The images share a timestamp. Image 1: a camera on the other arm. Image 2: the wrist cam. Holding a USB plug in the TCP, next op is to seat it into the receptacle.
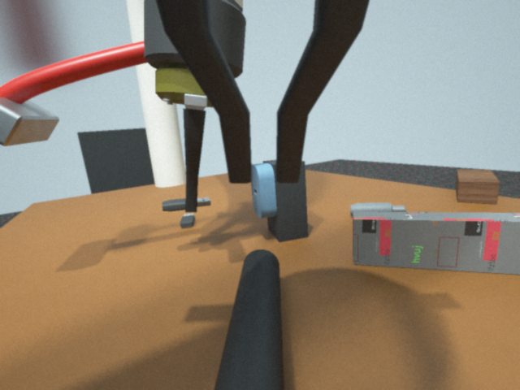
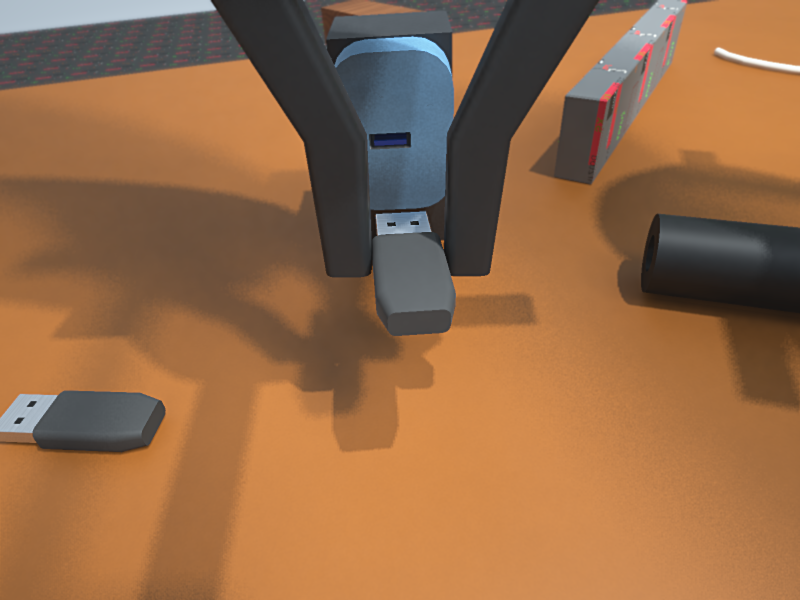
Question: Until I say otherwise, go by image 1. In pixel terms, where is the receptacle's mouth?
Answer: (255, 191)

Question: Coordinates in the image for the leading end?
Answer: (209, 201)

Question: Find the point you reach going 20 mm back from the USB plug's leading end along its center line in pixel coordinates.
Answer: (186, 203)

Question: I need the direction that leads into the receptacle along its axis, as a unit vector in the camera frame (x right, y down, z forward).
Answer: [0.97, -0.13, 0.22]

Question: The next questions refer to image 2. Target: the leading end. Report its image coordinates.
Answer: (401, 220)

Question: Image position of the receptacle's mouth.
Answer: (390, 140)

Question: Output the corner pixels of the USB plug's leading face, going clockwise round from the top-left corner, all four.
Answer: (375, 213), (426, 210), (426, 227), (376, 230)

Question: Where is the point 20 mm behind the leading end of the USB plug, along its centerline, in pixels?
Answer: (409, 265)

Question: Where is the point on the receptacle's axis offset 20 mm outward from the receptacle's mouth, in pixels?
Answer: (389, 171)

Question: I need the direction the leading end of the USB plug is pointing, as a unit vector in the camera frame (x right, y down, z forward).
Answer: [-0.08, -0.59, 0.81]

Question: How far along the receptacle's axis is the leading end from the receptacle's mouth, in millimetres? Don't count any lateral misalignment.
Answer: 42 mm

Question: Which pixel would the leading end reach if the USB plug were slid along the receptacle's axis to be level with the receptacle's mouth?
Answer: (400, 147)

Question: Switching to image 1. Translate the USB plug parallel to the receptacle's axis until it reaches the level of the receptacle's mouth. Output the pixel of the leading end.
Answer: (256, 194)

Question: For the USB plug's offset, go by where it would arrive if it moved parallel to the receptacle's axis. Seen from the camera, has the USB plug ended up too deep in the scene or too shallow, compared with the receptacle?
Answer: Too shallow

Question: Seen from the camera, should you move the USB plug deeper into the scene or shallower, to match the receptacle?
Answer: Deeper

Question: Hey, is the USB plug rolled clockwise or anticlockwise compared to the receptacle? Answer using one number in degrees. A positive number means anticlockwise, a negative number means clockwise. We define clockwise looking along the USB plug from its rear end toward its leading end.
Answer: -2

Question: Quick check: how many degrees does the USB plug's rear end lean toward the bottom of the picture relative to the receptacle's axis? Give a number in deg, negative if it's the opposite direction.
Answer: -2

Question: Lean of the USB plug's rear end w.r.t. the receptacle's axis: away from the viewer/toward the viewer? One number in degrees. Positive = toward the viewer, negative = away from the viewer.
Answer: 6

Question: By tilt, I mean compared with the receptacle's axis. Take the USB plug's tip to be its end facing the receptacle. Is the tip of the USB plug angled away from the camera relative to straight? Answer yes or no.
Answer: yes

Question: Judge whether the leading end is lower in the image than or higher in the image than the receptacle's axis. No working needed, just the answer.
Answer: Lower

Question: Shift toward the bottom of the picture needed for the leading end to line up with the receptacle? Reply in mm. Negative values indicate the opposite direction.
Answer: -3

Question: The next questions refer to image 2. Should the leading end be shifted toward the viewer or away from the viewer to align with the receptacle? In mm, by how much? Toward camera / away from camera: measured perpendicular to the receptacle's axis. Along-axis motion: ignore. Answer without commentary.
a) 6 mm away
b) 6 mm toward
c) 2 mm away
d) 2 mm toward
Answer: d

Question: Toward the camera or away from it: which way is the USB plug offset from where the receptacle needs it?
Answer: Away
